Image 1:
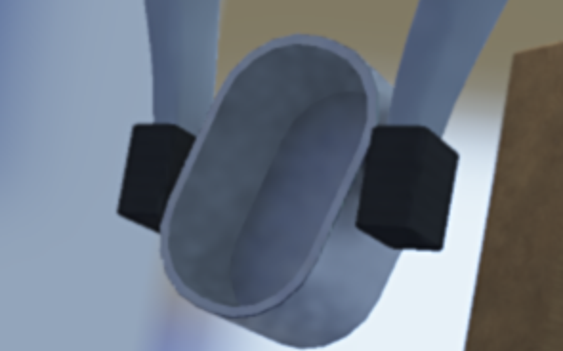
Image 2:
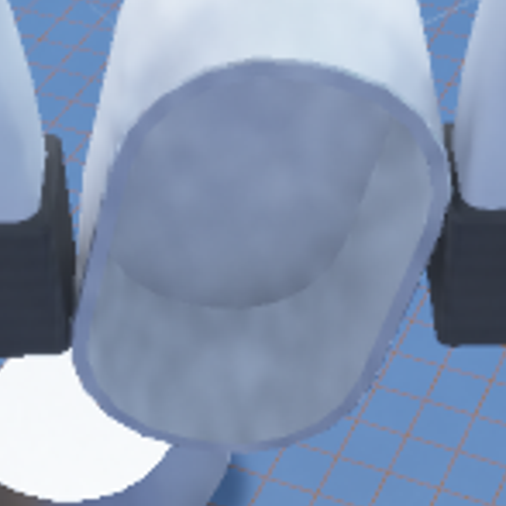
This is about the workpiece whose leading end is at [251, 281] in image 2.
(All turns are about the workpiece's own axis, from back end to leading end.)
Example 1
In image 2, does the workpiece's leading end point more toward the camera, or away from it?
Toward

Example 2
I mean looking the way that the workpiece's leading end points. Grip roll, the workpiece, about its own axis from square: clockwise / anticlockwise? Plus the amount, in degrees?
Anticlockwise, 16°
